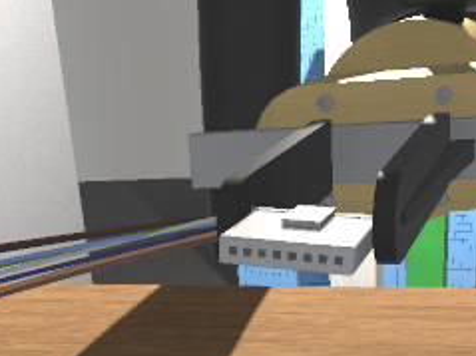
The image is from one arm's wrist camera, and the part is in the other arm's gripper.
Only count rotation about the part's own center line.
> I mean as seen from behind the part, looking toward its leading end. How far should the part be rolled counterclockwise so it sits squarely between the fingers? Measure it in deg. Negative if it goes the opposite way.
-6
